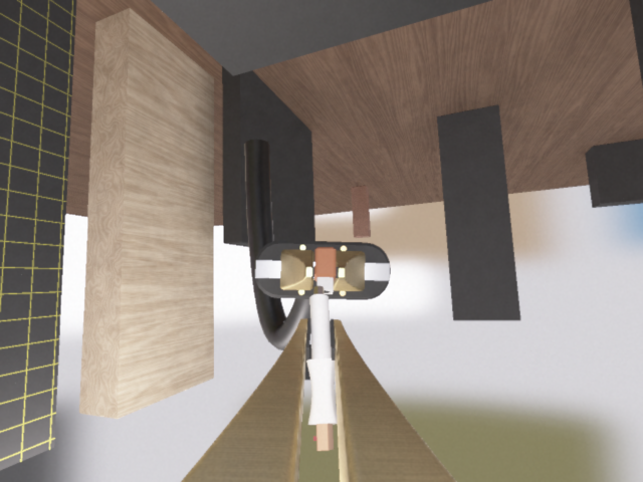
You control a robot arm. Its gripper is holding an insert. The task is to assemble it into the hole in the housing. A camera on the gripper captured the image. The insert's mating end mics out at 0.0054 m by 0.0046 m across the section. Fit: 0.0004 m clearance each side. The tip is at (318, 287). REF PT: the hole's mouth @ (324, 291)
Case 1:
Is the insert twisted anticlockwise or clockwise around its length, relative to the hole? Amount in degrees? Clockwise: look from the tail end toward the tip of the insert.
Can't tell exactly from this view: probably between 6 degrees anticlockwise and 50 degrees anticlockwise. I'd look again from closer, or from another side.
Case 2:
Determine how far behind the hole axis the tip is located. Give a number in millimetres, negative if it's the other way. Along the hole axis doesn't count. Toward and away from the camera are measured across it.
-10.2
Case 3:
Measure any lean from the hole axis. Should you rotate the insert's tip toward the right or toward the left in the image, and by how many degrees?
Toward the right, 4°
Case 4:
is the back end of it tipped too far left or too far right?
right
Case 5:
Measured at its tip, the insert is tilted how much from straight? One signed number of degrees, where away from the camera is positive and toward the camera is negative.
+7°
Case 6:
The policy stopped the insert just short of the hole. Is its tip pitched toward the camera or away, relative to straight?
Its tip is pitched away from the camera.
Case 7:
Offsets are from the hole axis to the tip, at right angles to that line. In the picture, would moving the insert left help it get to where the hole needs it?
No
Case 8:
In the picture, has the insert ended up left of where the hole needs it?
Yes
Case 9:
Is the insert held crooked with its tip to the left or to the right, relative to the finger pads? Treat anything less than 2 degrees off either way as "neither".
Left
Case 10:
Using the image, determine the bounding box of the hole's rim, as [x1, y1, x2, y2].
[319, 290, 329, 293]
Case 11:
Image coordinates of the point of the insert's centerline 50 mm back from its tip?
(323, 395)
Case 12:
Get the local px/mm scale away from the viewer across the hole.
0.5
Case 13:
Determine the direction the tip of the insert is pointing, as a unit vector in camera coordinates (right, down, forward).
[-0.04, -0.87, 0.50]
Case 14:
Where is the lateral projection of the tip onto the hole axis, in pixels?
(324, 292)
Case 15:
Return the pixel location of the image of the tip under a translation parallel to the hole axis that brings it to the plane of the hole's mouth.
(318, 286)
